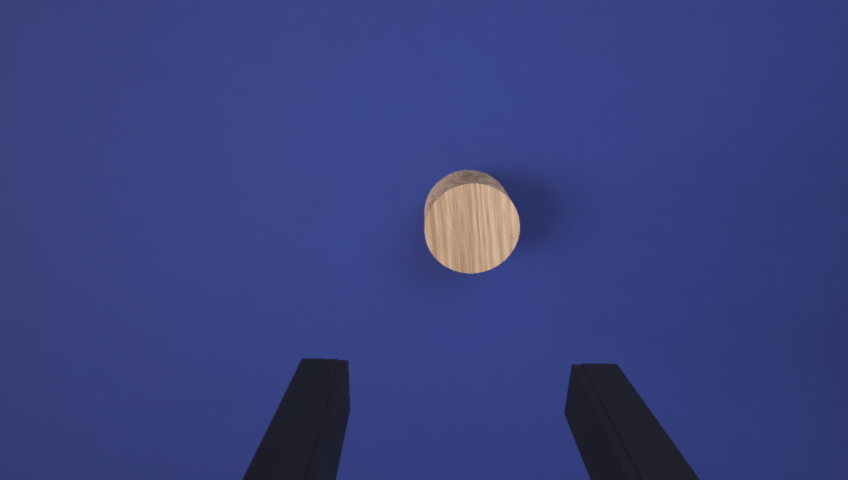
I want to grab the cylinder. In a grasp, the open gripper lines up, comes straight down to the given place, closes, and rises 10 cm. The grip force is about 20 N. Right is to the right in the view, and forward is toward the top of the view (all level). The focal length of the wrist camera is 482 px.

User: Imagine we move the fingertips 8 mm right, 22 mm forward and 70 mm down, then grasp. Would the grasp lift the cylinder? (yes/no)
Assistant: yes

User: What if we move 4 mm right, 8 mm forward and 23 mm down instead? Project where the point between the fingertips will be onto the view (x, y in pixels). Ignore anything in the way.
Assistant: (469, 310)

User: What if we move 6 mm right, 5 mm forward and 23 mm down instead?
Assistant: (474, 318)

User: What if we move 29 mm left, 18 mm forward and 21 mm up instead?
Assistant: (309, 380)

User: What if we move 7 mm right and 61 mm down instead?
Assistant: (465, 277)

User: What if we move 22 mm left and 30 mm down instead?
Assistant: (376, 321)

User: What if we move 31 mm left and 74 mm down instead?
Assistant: (363, 262)
